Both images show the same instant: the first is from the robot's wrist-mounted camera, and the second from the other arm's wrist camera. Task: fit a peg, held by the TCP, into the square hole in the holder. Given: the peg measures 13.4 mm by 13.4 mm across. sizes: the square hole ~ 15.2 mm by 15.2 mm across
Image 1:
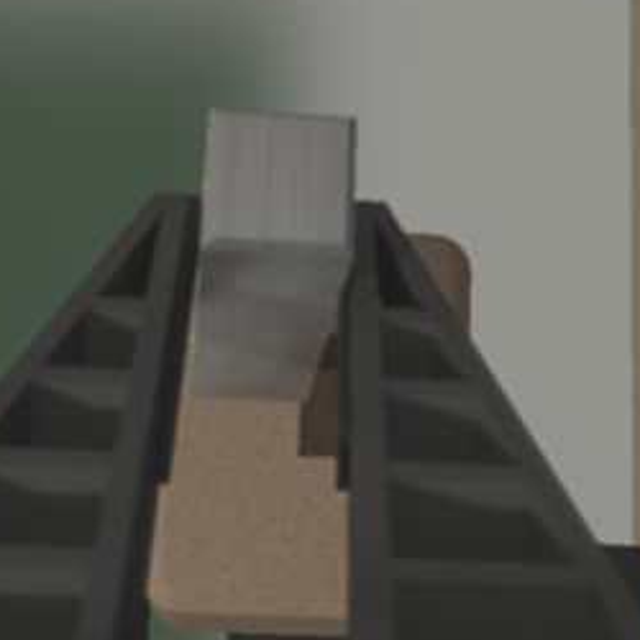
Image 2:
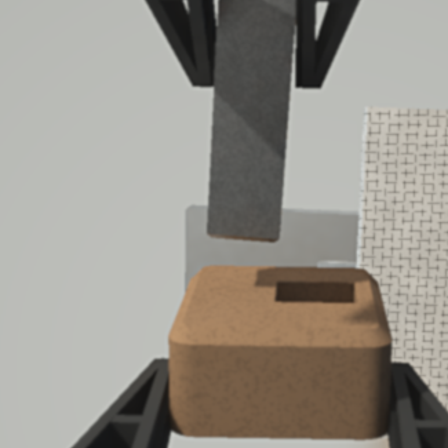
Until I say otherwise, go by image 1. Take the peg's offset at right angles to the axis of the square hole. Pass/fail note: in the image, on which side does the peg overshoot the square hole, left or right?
Left
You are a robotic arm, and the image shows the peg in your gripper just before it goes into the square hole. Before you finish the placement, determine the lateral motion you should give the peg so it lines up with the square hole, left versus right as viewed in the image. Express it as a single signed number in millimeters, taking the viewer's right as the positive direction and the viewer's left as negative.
+13.7 mm
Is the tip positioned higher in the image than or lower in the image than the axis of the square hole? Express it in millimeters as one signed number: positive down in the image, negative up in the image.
-3.3
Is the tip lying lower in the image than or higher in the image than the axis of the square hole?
Higher
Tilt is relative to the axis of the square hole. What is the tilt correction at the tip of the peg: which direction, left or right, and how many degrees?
Right, 4°
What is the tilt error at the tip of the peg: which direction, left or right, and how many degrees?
Left, 4°
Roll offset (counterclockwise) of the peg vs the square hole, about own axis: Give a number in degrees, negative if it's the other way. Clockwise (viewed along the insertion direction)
0
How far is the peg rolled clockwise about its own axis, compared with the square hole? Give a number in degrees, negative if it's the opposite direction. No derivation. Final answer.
0
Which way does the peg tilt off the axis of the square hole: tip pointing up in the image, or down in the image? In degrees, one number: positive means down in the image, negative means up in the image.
0
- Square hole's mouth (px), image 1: [364, 395]
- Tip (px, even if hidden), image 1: [250, 345]
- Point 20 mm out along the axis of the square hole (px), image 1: [372, 352]
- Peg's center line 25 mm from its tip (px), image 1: [262, 281]
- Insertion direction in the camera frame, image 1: [-0.04, 0.32, 0.95]
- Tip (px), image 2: [244, 233]
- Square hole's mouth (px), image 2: [316, 291]
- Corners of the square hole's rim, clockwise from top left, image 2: [277, 280], [354, 282], [358, 303], [275, 301]
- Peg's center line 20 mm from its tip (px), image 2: [251, 126]
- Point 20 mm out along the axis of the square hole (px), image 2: [318, 186]
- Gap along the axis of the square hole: 10.3 mm
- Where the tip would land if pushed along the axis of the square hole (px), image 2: [244, 286]
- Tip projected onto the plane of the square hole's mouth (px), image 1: [251, 367]
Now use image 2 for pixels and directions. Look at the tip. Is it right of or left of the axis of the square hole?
Left
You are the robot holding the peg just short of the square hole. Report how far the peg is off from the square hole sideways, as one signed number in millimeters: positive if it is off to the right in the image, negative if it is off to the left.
-13.7 mm
